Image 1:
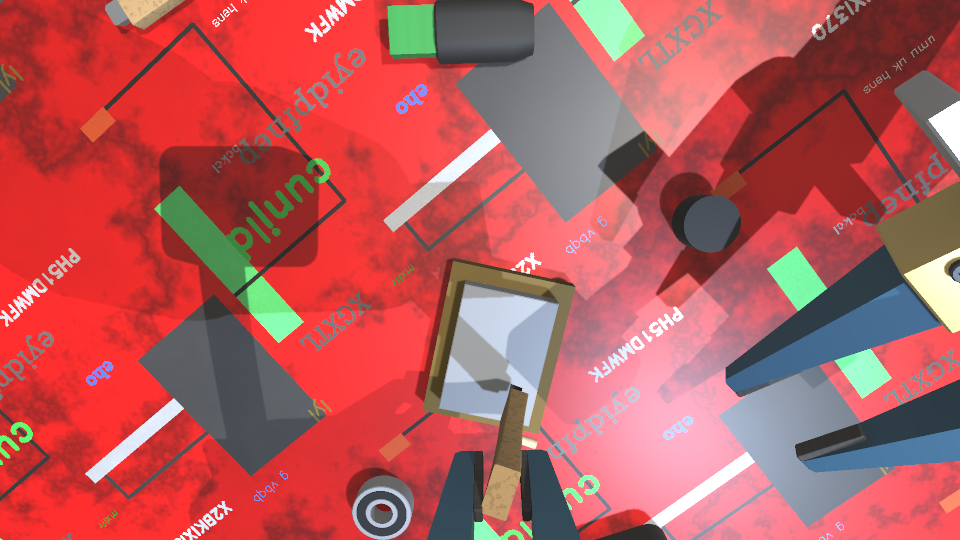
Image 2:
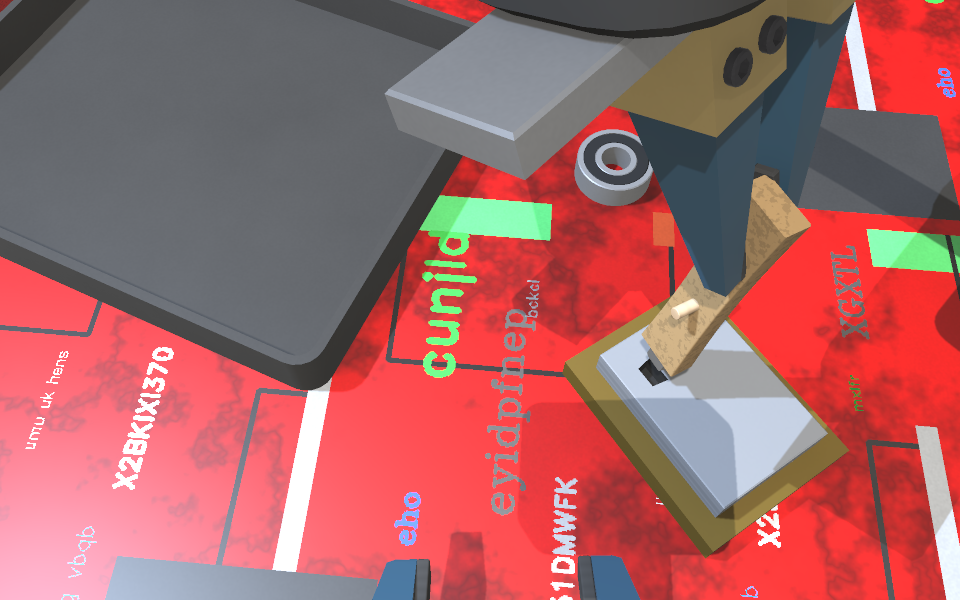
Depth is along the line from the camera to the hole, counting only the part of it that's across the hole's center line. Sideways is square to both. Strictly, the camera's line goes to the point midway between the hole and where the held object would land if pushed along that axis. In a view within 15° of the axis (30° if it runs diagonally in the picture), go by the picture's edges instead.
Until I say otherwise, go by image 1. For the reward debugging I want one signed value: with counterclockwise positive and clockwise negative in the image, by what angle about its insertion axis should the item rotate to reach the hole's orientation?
4°

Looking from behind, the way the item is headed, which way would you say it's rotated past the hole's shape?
Clockwise.

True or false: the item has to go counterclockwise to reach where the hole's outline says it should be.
True.

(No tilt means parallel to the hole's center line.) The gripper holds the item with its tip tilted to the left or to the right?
The tip is tilted to the right.

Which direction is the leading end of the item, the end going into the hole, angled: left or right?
right

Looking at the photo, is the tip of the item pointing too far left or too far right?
It's pointing too far right.

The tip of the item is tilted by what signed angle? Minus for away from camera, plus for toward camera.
-5°
